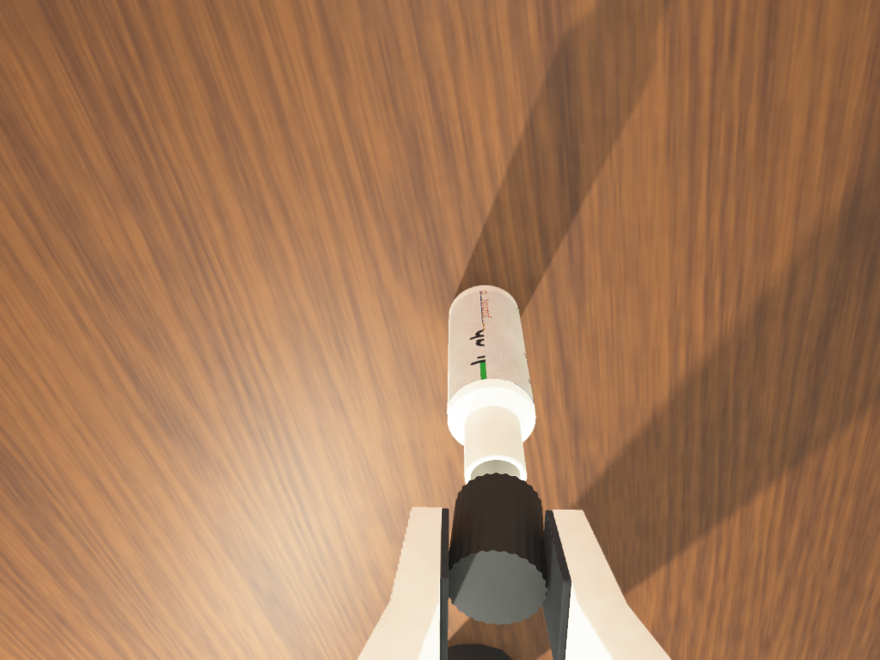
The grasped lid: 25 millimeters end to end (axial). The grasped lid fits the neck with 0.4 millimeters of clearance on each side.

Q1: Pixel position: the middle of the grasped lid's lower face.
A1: [498, 507]

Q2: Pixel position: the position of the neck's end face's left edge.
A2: [464, 479]

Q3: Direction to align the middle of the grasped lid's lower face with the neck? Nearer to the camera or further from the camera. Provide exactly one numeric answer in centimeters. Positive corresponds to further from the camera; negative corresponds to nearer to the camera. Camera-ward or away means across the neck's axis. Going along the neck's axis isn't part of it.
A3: +0.01

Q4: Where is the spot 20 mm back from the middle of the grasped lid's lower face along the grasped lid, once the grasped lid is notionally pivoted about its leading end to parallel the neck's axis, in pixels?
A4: [503, 580]

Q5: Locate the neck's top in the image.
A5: [495, 477]

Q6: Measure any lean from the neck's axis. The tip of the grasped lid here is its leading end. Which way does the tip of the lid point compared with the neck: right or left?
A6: Right

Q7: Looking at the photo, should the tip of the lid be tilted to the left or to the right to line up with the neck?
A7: To the left.

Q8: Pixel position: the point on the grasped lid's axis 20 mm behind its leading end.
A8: [496, 571]

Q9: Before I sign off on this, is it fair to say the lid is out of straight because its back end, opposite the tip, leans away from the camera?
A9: No

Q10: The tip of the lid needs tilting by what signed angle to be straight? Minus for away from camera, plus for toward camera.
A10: +8.9°

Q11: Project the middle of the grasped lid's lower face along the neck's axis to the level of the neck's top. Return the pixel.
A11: [496, 477]

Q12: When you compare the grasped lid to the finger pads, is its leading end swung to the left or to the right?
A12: Right
